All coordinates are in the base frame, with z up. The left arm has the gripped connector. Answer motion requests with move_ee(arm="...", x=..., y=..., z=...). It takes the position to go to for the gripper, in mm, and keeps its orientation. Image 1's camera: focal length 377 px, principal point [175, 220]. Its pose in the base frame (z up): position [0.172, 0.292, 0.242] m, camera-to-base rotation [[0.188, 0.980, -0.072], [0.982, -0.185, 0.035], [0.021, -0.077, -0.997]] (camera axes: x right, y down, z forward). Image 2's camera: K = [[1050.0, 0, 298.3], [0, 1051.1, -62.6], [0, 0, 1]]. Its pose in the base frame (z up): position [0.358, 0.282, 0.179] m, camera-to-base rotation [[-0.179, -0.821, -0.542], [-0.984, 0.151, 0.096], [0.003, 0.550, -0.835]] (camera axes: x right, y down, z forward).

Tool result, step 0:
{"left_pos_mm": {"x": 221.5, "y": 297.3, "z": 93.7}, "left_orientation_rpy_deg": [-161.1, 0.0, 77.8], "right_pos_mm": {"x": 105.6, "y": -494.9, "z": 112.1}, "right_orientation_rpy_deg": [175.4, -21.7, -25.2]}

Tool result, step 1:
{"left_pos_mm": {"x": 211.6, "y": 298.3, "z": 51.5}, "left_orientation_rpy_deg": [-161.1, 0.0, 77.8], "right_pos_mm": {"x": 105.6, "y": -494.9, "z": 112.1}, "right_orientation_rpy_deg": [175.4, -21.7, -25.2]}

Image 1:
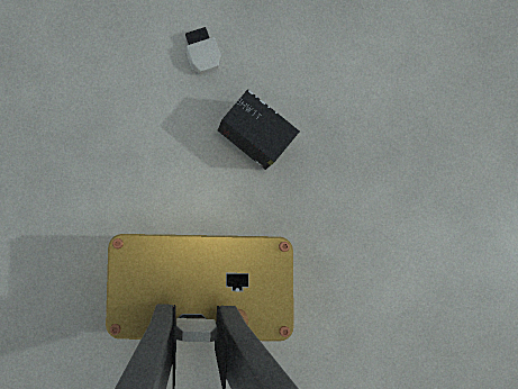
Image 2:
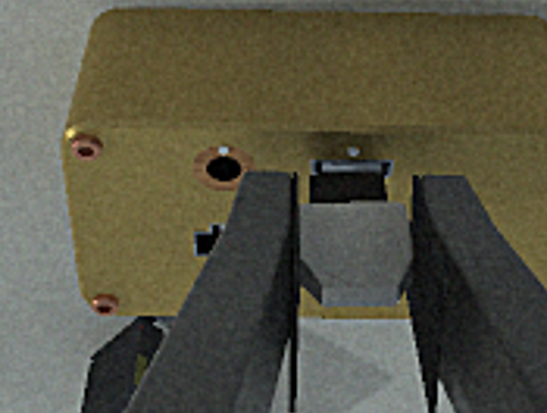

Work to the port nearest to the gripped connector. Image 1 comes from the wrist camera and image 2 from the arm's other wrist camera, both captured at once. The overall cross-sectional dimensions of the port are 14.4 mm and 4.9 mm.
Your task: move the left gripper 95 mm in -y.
move_ee(arm="left", x=211.6, y=203.3, z=51.5)
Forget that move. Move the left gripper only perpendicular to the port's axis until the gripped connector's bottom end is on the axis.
move_ee(arm="left", x=211.2, y=297.1, z=51.5)
